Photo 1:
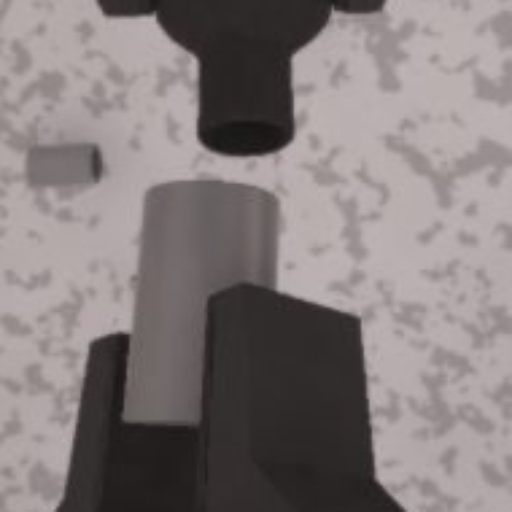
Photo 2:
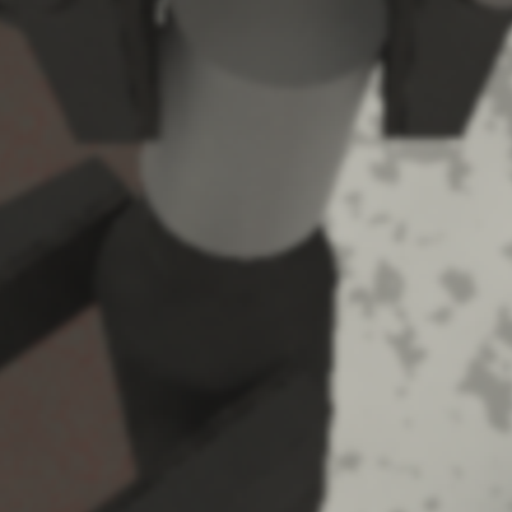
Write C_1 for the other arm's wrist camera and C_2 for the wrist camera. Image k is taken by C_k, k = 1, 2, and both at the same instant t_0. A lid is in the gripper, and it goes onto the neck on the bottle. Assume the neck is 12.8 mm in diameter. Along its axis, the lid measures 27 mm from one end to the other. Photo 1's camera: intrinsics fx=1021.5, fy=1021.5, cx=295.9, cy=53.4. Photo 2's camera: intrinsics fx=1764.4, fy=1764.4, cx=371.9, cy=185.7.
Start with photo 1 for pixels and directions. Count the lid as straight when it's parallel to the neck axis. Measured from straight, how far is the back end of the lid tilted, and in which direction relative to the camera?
7.5°, away from the camera

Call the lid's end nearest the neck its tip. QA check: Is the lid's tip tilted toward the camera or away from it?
The tip is tilted 7.5° toward the camera.

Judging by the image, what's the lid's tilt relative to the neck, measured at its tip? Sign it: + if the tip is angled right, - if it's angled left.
4.1°

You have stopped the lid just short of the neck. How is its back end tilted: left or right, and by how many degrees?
Left, 4.1°
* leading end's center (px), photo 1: (212, 197)
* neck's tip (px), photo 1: (246, 138)
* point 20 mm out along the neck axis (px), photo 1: (249, 289)
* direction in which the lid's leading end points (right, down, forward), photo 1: [0.04, -0.93, 0.38]
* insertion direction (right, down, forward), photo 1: [-0.04, -0.87, 0.49]
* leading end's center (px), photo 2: (238, 173)
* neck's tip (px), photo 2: (209, 184)
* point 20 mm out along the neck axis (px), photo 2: (200, 69)
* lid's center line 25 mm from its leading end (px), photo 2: (278, 8)
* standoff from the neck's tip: 8.0 mm
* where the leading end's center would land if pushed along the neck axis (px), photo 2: (240, 215)
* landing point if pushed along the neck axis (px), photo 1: (212, 139)
